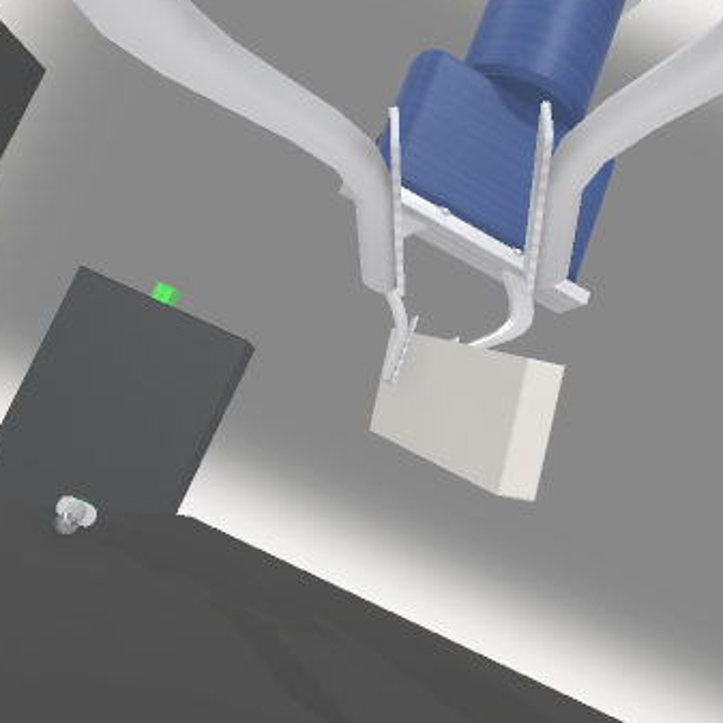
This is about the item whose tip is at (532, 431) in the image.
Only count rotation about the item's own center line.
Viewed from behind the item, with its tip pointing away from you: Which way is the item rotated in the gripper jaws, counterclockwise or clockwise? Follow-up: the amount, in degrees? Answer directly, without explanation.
clockwise, 14.2°
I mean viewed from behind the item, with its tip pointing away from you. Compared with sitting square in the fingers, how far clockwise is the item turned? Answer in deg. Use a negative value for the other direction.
14.2
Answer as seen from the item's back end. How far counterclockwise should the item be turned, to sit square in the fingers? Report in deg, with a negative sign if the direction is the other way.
14.2
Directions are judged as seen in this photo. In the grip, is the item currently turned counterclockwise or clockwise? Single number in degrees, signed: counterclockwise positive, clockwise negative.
14.2
